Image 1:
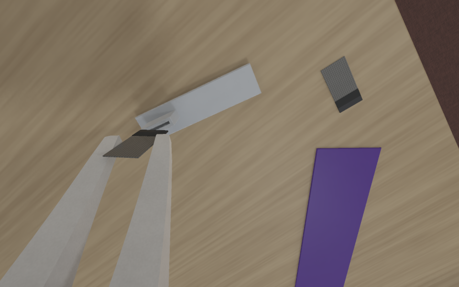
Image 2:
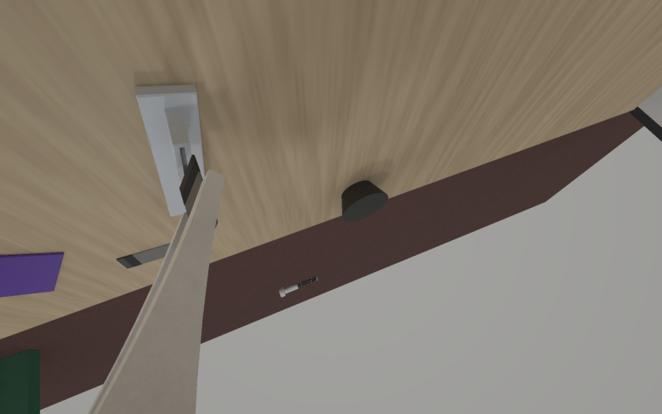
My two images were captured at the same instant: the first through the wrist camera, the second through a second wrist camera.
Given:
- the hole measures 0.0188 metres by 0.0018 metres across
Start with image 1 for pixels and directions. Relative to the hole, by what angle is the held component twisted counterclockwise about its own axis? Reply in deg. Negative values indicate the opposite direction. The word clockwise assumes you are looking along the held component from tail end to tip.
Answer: -23

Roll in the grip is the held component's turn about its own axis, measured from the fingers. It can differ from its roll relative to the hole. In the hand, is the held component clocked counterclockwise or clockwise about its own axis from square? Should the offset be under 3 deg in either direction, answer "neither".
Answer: neither

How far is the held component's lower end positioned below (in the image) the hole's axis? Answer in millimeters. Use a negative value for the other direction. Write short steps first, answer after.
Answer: Tip at [154, 130], hole at [156, 128]
Gap along the axis ≈ 4.4 mm
Pushed straight in, it lands at [156, 128]
Its miss has a component of 0.1 px toward the bottom of the picture
Scale that way ≈ 1.52 px/mm
Offset = 0.1 / 1.52 = 0.1 mm
So: +0.1

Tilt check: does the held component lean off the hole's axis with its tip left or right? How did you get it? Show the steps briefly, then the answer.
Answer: Tip at [154, 130]
30 mm back along its center line: [127, 151]
If it were straight, that would be at [136, 149]
The difference has a component of 10.5 px left
At about 2.06 px/mm, that's 10.5 / 2.06 = 5.1 mm
Its tail end leans asin(5.1 / 30) = 10° that way, so its tip points right
So: right
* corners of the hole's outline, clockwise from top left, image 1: [142, 133], [168, 121], [169, 123], [144, 135]
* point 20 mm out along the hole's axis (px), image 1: [146, 139]
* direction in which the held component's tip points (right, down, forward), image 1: [0.14, -0.40, 0.91]
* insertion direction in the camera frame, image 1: [-0.03, -0.37, 0.93]
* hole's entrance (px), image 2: [184, 163]
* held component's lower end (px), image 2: [186, 172]
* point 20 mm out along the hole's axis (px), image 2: [194, 203]
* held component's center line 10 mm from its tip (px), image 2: [192, 188]
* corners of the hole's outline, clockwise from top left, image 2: [179, 148], [184, 147], [189, 177], [184, 177]
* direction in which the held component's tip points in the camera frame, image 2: [-0.45, -0.71, 0.54]
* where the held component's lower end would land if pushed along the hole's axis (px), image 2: [184, 163]

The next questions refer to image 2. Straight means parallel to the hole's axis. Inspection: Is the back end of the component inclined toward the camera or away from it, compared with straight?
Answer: The back end is inclined 10° toward the camera.

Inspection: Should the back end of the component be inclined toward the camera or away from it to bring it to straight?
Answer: The back end should be inclined 10° away from the camera.
